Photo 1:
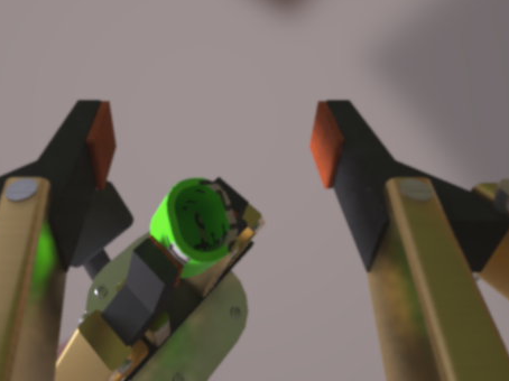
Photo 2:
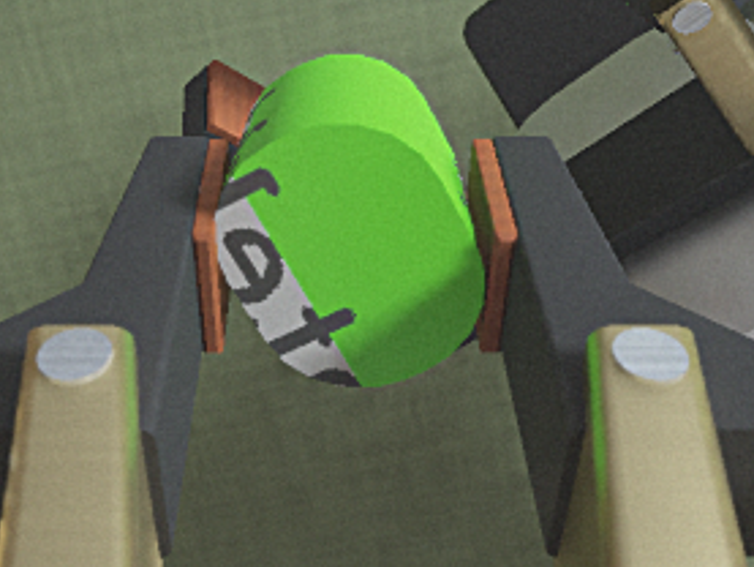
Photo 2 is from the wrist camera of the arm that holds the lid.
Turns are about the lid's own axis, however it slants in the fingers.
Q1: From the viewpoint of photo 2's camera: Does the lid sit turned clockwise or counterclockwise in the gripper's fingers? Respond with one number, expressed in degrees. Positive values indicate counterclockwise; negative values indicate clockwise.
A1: +28.5

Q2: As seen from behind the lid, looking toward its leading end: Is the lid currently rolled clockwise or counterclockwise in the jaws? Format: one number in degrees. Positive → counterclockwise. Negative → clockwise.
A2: +28.5

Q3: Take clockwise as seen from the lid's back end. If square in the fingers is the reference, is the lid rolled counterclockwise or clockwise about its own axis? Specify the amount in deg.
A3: counterclockwise, 28.5°
